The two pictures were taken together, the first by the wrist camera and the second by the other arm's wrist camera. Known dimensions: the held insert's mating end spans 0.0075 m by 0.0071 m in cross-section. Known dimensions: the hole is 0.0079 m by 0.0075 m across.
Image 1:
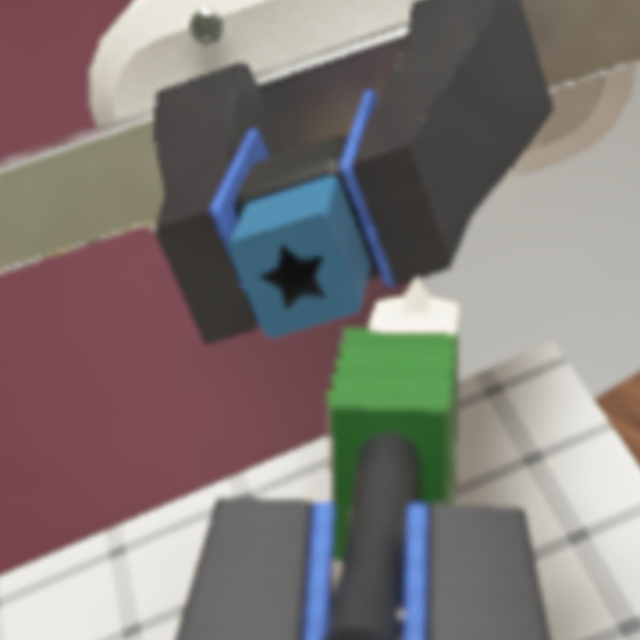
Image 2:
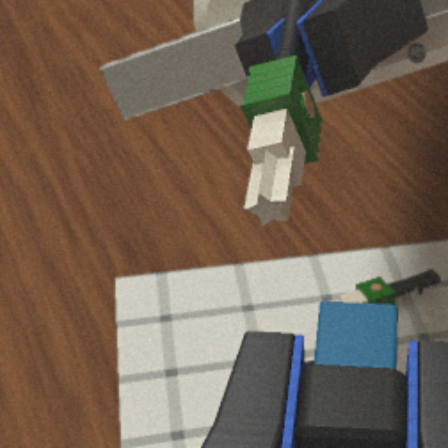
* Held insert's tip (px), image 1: (417, 314)
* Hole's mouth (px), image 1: (295, 277)
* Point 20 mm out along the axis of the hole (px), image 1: (269, 352)
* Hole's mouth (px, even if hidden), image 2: (357, 330)
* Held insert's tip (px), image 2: (267, 210)
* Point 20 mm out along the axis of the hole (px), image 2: (363, 239)
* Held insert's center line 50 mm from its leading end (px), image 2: (295, 47)
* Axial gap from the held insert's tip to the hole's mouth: 24.6 mm
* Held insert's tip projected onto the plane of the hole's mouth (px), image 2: (249, 320)
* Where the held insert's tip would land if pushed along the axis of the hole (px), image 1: (432, 225)
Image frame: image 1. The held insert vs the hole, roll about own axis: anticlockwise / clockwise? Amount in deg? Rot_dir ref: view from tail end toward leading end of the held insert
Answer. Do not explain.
Clockwise, 19°
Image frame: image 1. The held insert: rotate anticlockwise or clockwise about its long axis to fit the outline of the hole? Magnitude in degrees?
Anticlockwise, 19°
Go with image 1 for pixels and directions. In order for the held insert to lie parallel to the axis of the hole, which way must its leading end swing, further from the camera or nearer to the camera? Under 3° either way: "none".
none
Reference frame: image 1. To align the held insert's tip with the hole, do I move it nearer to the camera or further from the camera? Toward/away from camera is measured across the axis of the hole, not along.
Further
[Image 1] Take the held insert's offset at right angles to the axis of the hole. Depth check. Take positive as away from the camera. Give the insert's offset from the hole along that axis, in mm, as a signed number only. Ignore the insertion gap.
-9.8
